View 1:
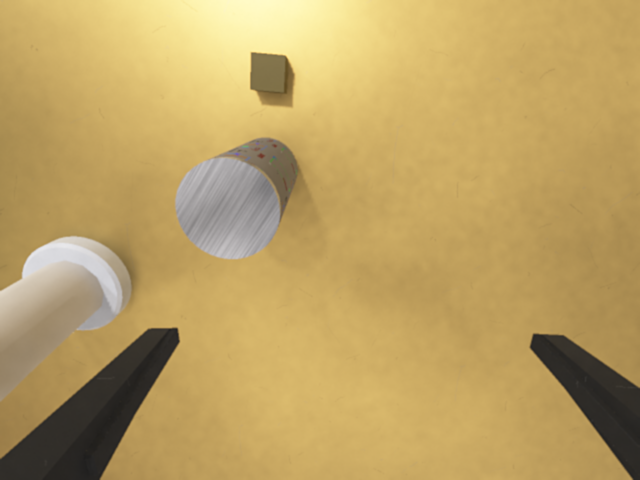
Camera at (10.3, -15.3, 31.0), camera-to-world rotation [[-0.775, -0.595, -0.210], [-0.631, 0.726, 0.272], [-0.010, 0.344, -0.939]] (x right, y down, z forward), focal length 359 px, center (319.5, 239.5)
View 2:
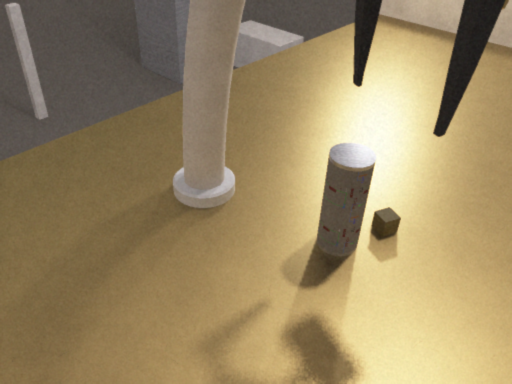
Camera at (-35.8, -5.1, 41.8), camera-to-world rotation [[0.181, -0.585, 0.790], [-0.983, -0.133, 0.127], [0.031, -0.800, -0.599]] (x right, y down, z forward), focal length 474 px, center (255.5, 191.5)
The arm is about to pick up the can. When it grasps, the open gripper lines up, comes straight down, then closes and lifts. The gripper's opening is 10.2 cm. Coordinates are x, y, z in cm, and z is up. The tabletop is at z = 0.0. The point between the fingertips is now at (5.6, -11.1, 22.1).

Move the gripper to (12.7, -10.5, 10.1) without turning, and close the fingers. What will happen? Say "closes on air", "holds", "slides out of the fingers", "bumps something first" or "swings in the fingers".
slides out of the fingers

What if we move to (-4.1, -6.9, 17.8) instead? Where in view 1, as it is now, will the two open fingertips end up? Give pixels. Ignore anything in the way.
(337, 443) and (544, 447)

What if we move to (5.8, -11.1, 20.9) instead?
(190, 308) and (506, 313)

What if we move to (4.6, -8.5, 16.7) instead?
(213, 313) and (436, 317)

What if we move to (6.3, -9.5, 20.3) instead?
(157, 322) and (453, 327)
